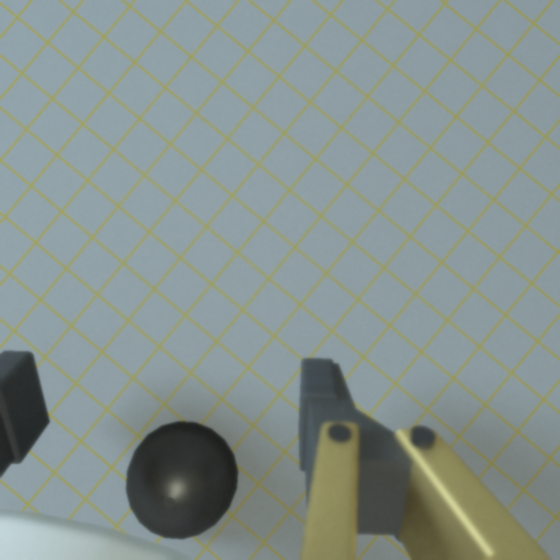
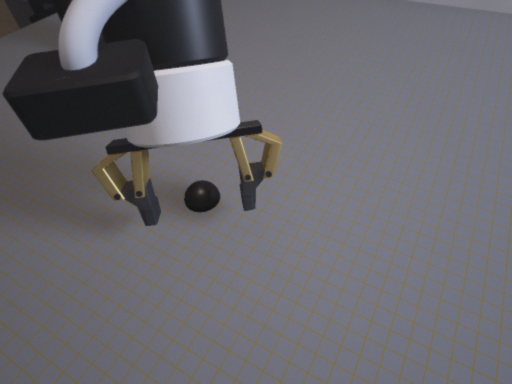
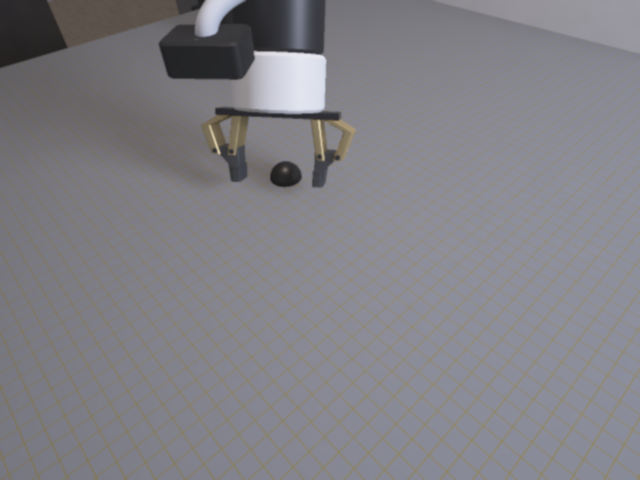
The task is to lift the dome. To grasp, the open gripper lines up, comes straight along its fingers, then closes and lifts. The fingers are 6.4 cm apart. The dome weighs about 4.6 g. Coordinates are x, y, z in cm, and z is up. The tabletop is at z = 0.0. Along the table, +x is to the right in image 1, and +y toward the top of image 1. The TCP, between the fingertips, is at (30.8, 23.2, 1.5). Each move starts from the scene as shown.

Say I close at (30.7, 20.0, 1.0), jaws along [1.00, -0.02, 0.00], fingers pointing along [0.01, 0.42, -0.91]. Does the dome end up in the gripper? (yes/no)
no

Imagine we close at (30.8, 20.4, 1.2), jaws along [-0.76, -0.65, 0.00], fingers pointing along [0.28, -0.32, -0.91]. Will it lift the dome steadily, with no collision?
No.

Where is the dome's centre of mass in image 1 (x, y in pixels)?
(178, 485)

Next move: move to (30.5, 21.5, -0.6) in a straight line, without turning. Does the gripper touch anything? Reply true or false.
true

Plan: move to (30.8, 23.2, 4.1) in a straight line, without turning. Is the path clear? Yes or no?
Yes
